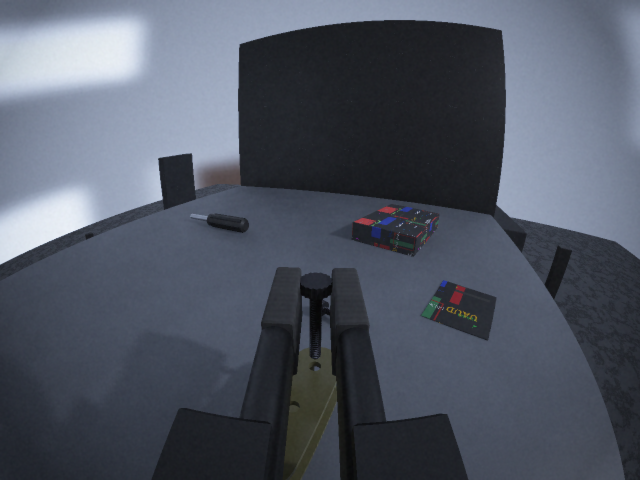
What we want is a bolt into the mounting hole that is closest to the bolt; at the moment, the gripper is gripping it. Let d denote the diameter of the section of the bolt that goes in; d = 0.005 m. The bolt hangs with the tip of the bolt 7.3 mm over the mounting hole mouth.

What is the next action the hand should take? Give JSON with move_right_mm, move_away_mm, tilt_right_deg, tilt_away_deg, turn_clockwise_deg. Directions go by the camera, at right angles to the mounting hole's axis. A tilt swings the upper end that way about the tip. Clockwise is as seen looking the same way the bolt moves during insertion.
{"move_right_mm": -0.1, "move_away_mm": -0.1, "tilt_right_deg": 0, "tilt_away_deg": 0, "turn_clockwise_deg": 0}
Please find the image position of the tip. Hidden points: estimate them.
(315,355)
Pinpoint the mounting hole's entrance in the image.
(314,366)
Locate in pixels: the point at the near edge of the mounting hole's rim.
(314,370)
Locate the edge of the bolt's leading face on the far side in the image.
(315,351)
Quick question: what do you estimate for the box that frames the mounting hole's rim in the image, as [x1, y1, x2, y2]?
[308, 361, 321, 370]
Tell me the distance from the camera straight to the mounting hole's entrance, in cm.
12.4 cm
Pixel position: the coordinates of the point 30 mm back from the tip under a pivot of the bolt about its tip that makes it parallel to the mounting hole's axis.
(315,301)
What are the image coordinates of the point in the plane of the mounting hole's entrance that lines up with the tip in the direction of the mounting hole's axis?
(315,366)
